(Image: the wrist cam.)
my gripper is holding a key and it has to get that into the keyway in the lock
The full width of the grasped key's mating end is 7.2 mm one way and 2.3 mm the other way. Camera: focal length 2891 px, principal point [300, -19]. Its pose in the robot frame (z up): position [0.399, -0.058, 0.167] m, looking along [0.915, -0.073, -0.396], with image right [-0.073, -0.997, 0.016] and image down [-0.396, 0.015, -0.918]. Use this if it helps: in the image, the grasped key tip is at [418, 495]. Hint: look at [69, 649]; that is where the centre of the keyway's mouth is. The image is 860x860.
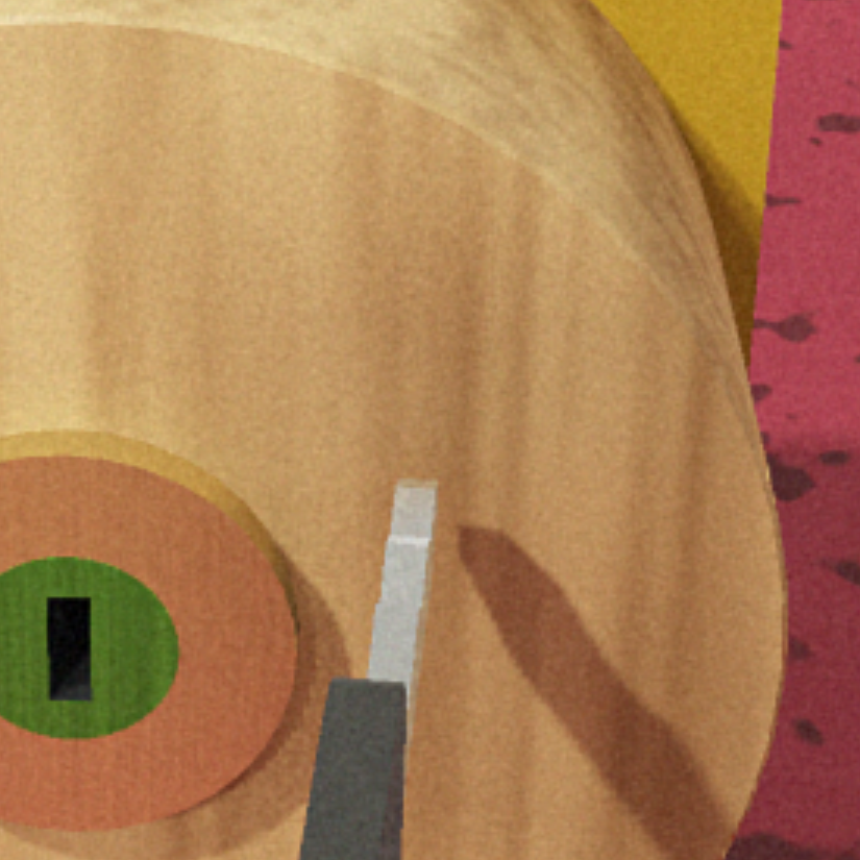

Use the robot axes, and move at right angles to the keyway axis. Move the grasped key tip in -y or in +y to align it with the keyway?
+y
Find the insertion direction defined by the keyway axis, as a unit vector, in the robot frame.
[1.00, -0.10, 0.00]
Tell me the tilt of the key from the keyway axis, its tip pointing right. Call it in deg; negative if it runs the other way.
5
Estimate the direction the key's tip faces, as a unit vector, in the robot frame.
[0.98, -0.19, 0.00]
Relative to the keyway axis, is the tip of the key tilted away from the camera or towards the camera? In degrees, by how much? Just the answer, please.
0°
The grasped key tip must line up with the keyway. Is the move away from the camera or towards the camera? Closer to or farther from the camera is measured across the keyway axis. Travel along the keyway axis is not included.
Away
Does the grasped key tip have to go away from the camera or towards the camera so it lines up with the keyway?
Away
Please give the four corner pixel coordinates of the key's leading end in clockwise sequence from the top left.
[399, 477], [438, 480], [437, 512], [398, 509]
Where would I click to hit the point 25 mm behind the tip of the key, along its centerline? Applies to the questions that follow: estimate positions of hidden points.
[379, 773]
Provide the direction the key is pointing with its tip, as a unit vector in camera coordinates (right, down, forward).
[0.12, -0.39, 0.91]
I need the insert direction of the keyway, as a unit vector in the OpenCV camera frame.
[0.02, -0.40, 0.92]
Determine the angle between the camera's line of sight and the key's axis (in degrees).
34°
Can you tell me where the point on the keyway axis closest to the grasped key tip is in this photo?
[68, 651]
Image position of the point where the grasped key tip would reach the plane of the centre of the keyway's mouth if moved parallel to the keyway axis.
[418, 492]
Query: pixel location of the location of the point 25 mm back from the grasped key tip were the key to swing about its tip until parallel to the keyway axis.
[424, 775]
